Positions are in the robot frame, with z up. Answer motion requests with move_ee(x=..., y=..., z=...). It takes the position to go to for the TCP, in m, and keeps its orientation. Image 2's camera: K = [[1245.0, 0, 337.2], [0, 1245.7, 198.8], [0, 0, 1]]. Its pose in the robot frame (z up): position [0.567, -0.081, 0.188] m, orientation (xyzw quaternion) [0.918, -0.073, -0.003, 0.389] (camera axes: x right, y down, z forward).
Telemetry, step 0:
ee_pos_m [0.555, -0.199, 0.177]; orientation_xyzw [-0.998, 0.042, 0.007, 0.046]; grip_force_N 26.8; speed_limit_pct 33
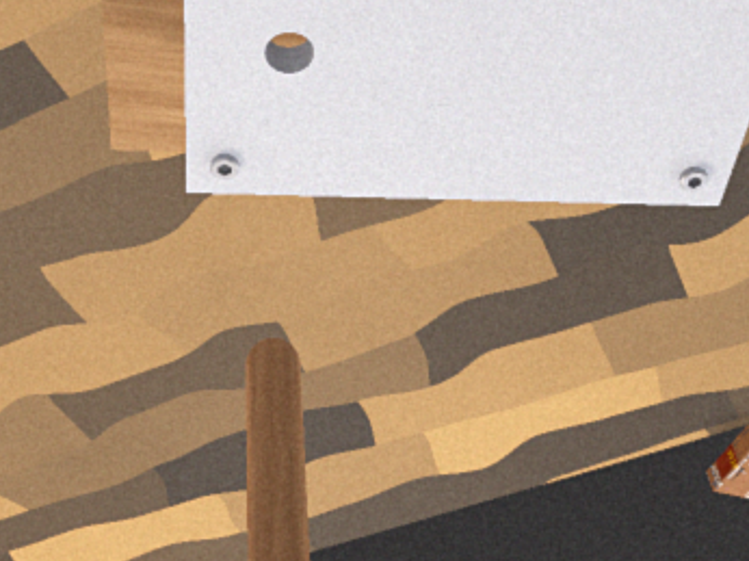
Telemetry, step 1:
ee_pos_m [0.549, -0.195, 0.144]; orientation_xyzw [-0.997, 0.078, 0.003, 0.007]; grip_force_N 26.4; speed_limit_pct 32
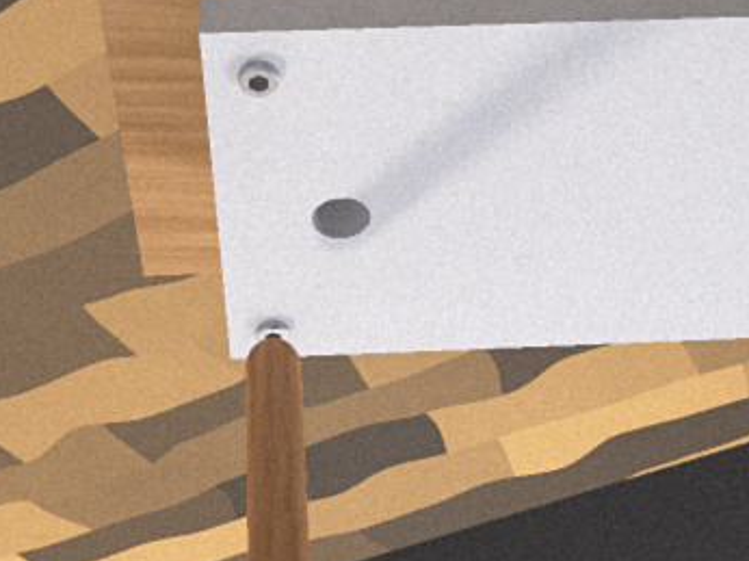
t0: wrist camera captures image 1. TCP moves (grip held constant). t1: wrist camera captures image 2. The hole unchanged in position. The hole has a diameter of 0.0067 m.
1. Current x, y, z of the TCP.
[0.549, -0.195, 0.144]

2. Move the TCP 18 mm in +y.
move_ee(x=0.549, y=-0.177, z=0.144)
